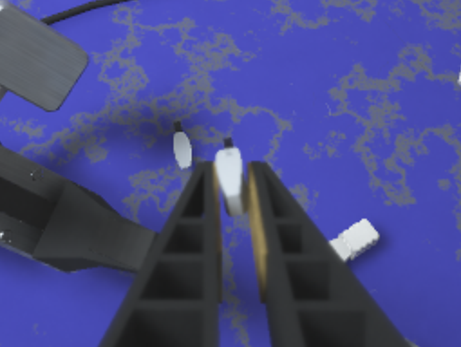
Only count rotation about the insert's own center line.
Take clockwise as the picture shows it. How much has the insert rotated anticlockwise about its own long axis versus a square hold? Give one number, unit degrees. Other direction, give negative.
10
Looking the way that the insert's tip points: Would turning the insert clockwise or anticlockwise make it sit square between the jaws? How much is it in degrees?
10 deg clockwise
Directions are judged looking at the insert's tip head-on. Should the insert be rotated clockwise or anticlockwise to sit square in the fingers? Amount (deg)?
10 deg anticlockwise
